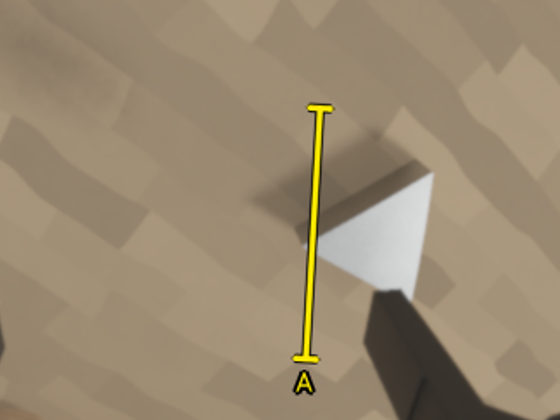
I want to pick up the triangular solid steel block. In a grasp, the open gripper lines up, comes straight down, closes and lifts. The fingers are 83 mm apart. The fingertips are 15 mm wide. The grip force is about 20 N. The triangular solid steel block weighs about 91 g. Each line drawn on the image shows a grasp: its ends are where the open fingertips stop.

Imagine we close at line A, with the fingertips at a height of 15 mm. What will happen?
The fingers miss it, and close on air.
